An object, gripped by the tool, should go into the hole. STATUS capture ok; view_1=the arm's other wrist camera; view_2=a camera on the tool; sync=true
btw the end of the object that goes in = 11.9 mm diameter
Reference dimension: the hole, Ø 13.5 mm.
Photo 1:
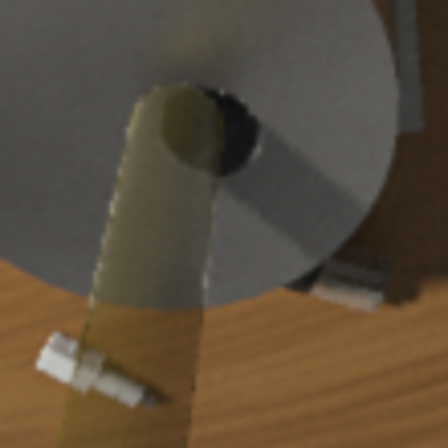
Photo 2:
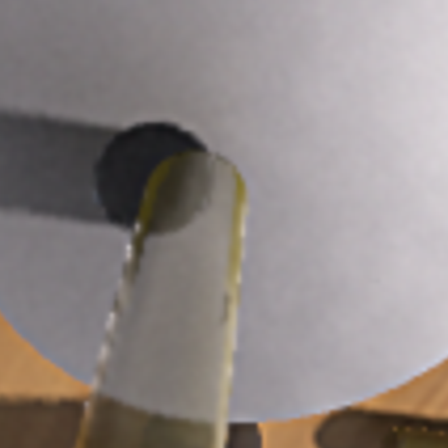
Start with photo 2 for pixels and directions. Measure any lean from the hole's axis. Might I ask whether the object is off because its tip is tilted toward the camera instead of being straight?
No

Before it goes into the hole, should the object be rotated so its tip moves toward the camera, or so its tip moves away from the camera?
It should be rotated so its tip moves toward the camera.

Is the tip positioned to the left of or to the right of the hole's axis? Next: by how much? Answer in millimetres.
4.7 mm right

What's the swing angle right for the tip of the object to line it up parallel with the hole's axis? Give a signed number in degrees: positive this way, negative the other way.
-7

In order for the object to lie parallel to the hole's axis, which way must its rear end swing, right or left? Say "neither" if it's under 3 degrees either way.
Right

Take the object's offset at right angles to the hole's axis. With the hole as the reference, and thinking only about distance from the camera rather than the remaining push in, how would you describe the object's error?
Further from the camera than the target

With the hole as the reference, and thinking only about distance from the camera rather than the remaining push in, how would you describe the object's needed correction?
Closer to the camera
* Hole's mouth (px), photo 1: (209, 133)
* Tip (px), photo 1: (178, 116)
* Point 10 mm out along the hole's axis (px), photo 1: (194, 178)
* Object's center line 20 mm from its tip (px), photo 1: (160, 226)
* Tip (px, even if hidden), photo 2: (195, 197)
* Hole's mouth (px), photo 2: (152, 180)
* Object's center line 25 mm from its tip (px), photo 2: (179, 289)
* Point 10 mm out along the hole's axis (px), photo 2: (156, 214)
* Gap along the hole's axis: 2.1 mm
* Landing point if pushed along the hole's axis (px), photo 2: (194, 190)
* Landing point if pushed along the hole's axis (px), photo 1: (182, 108)

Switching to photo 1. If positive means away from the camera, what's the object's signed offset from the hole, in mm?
-2.5 mm

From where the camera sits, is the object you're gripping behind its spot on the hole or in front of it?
In front
